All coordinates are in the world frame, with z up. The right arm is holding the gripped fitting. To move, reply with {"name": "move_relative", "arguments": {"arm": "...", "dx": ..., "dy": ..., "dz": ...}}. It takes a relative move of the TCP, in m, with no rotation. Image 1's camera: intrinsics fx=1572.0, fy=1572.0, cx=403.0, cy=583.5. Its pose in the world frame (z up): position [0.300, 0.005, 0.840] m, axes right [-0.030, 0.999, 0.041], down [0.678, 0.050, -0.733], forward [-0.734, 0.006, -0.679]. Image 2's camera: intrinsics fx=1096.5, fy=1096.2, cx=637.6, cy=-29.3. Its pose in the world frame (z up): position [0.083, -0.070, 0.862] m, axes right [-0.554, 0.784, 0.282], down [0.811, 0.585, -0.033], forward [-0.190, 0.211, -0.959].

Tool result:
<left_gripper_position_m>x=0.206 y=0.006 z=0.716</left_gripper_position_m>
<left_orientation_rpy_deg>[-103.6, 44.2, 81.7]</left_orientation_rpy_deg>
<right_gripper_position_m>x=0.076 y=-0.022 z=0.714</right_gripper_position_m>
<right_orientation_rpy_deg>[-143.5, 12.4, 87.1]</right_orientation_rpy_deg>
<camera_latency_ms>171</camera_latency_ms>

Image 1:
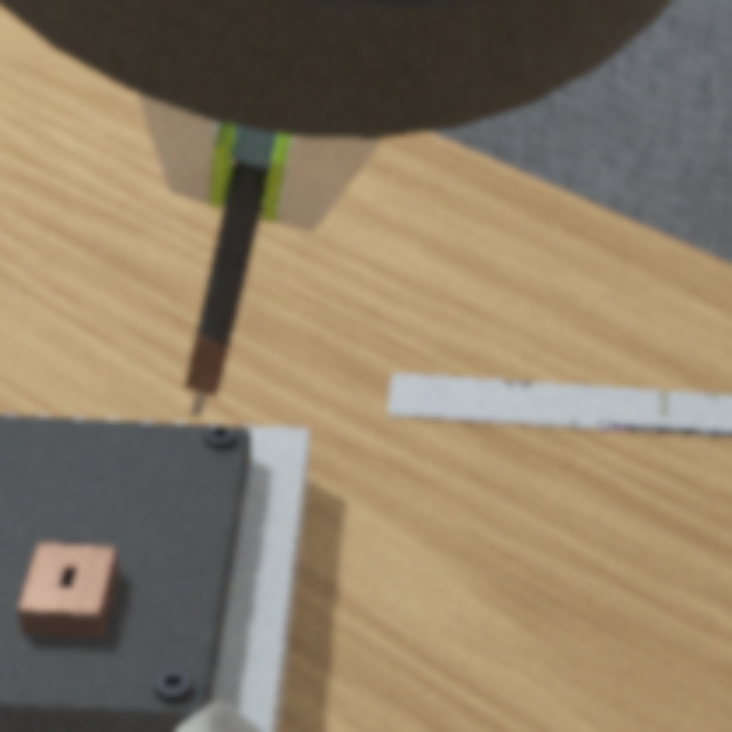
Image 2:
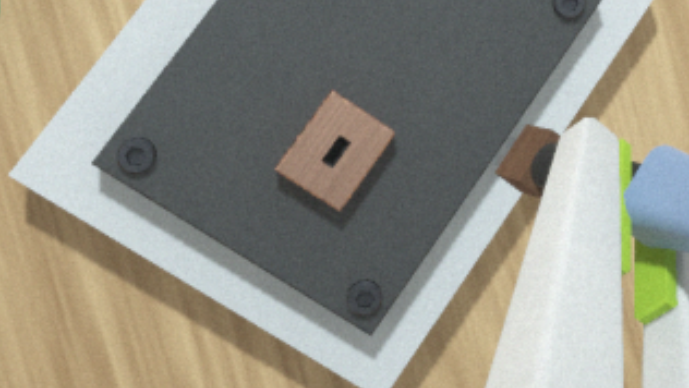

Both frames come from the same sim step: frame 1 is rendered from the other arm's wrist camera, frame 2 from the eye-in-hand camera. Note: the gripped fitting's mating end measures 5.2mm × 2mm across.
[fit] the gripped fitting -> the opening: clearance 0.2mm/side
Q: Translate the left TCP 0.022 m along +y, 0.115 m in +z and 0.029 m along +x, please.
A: {"name": "move_relative", "arguments": {"arm": "left", "dx": 0.029, "dy": 0.022, "dz": 0.115}}
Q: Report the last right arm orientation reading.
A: [-143.5, 12.4, 87.1]
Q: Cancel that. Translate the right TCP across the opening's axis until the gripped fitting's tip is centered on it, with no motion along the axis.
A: {"name": "move_relative", "arguments": {"arm": "right", "dx": 0.017, "dy": -0.021, "dz": 0.000}}
